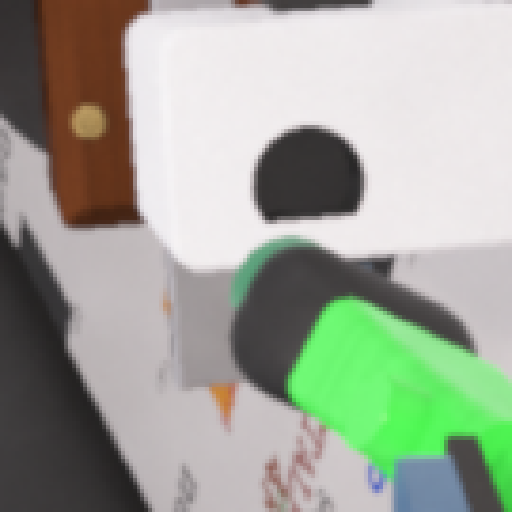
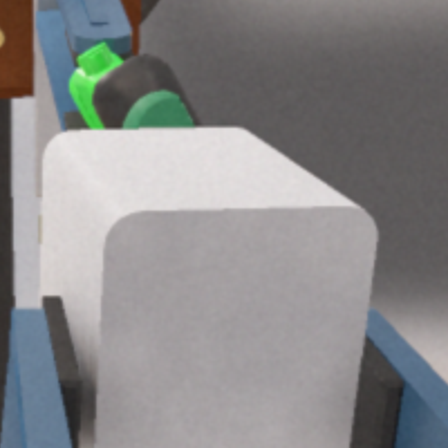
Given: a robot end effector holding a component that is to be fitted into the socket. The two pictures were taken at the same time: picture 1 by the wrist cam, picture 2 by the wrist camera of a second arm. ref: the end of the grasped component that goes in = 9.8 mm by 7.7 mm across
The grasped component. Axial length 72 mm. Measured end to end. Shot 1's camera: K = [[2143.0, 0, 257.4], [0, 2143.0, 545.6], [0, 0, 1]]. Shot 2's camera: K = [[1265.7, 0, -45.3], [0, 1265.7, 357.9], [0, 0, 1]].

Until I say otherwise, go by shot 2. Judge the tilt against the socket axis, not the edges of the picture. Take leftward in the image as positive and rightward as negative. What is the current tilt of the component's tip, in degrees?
5°

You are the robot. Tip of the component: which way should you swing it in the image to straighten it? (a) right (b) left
a

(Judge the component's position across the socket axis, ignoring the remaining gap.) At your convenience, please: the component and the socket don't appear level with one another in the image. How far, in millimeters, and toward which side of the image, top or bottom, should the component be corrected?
Toward the bottom, 7 mm

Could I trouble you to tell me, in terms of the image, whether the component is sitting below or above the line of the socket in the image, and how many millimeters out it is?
Above, 7 mm

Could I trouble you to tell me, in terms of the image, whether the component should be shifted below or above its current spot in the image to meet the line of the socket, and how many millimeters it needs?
Below, 7 mm

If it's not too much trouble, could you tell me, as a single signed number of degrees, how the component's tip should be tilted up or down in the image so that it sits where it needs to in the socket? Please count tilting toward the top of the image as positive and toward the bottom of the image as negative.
-6°

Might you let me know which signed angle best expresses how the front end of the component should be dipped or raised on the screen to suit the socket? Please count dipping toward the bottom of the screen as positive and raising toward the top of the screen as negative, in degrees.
+6°

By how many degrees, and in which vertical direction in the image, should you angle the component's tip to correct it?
6° down

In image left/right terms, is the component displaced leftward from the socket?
No

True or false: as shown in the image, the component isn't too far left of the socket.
True

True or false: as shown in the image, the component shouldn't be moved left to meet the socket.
False
